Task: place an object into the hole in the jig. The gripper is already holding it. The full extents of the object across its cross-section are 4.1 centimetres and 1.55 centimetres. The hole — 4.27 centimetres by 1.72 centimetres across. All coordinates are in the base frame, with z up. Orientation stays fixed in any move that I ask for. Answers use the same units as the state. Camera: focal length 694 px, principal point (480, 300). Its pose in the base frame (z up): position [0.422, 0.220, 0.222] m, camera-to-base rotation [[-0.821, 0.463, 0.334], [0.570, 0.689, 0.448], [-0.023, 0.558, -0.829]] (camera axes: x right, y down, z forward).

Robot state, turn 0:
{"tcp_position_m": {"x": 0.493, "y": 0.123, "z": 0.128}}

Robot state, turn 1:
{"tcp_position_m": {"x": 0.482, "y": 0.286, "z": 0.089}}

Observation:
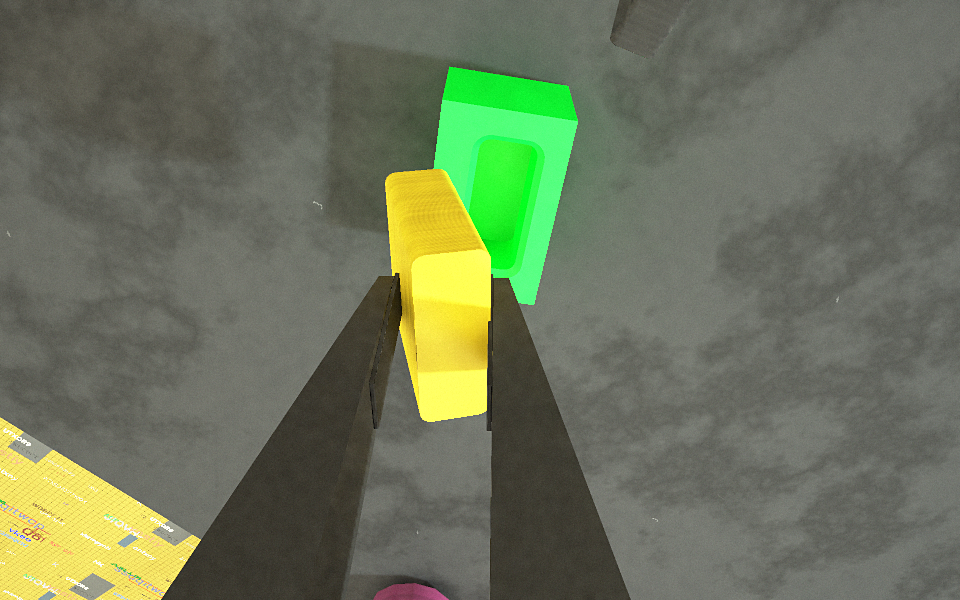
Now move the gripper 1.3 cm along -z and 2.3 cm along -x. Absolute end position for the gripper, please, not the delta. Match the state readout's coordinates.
{"x": 0.459, "y": 0.286, "z": 0.076}
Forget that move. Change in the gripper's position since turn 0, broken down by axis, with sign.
{"x": -0.011, "y": 0.163, "z": -0.039}
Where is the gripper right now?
{"x": 0.482, "y": 0.286, "z": 0.089}
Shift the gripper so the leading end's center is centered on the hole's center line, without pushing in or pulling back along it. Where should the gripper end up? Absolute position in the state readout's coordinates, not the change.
{"x": 0.470, "y": 0.303, "z": 0.089}
